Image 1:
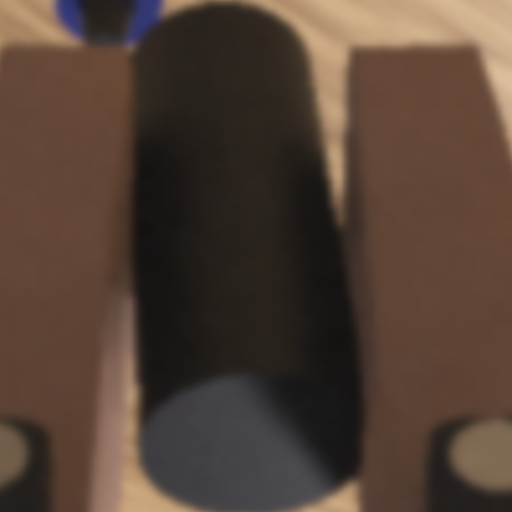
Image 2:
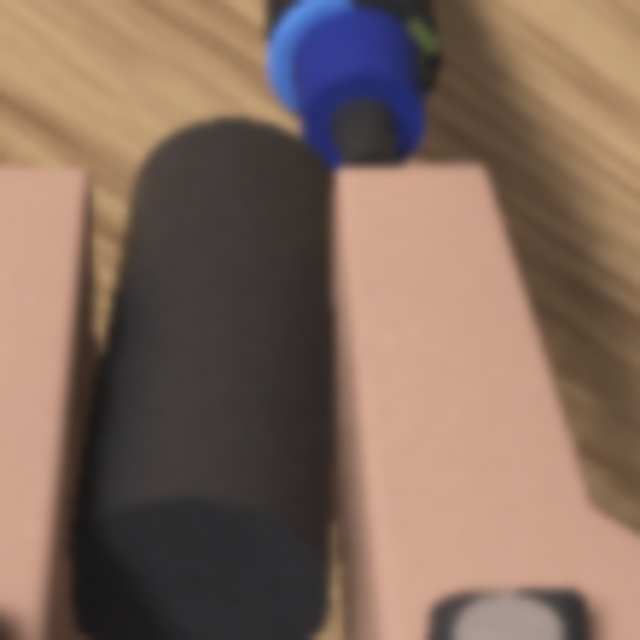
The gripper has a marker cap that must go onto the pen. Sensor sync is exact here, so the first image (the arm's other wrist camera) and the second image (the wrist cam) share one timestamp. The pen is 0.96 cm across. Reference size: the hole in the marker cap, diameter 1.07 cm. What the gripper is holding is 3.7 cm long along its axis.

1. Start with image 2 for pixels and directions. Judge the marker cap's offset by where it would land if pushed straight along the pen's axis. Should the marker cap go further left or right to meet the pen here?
right
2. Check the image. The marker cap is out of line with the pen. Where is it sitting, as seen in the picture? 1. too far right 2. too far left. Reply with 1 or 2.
2
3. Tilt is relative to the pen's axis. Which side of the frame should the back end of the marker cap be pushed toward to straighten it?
Right
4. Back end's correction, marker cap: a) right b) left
a
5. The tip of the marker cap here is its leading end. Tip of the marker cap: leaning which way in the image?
Right
